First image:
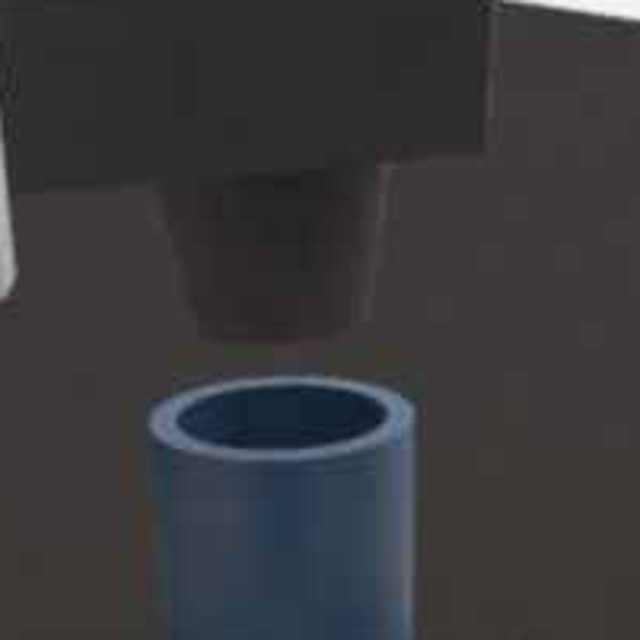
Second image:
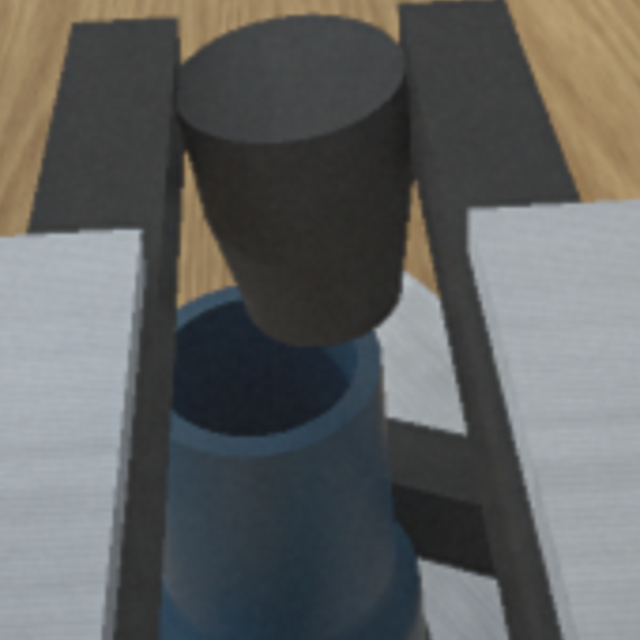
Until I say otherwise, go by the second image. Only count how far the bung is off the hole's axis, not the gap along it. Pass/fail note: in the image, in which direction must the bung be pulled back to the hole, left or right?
Left

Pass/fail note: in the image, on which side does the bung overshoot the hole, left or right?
Right

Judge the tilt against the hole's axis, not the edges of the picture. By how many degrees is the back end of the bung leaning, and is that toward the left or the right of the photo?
3.5°, toward the left.

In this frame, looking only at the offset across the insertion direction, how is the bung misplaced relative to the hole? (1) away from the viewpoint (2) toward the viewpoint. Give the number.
2

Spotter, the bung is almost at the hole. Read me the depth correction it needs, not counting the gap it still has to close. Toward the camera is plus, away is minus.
-4 mm

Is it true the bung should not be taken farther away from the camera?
No
